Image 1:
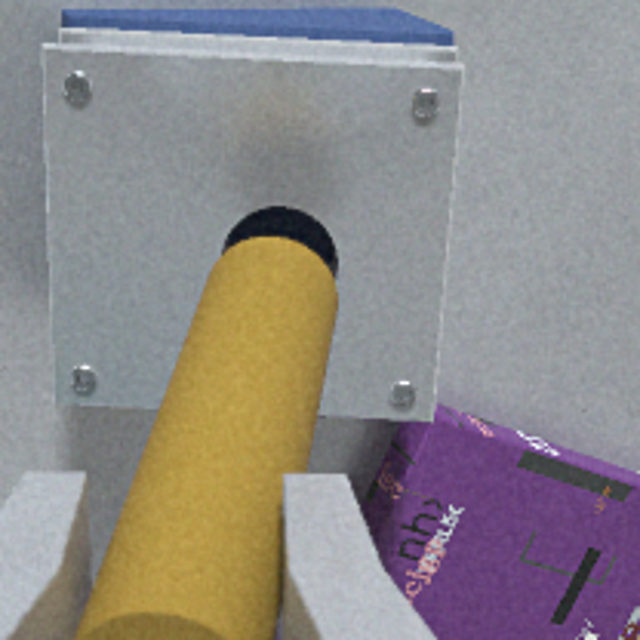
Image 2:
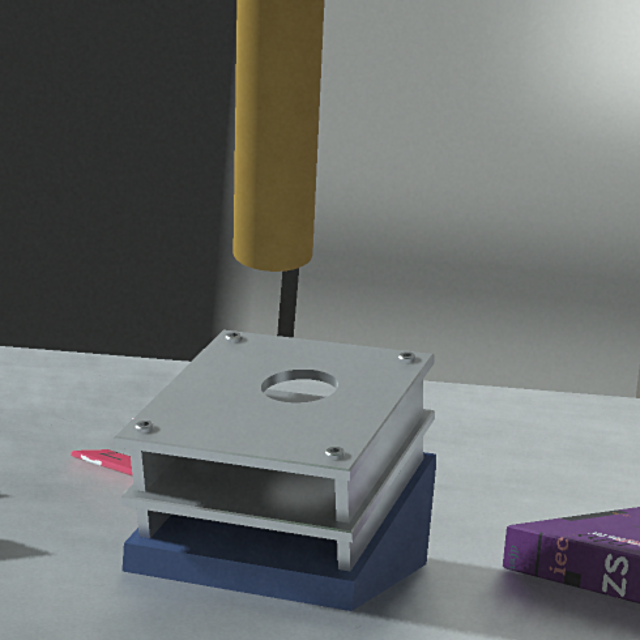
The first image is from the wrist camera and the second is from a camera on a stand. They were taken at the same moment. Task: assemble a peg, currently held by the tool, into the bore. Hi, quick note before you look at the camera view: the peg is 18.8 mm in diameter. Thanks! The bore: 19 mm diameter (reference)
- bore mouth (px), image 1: (279, 264)
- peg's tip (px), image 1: (271, 299)
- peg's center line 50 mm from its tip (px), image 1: (220, 482)
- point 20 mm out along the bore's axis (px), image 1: (274, 303)
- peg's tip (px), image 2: (273, 252)
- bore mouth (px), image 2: (299, 385)
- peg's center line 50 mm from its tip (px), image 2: (279, 47)
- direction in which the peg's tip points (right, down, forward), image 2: [-0.03, 0.82, 0.57]
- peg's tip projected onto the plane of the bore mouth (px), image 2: (280, 383)
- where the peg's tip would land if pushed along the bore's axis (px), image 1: (280, 233)

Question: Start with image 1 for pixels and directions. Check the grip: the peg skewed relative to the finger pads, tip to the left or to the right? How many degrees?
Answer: right, 7 degrees

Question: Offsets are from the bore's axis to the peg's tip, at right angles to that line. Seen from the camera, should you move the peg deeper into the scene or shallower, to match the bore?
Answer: Deeper

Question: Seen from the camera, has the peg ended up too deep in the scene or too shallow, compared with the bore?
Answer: Too shallow

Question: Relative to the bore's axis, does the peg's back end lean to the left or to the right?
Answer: left

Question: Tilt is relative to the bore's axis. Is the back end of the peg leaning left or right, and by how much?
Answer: Left, 3°

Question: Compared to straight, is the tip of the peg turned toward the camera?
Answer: Yes

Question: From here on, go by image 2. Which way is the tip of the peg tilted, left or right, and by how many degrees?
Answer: Left, 4 degrees
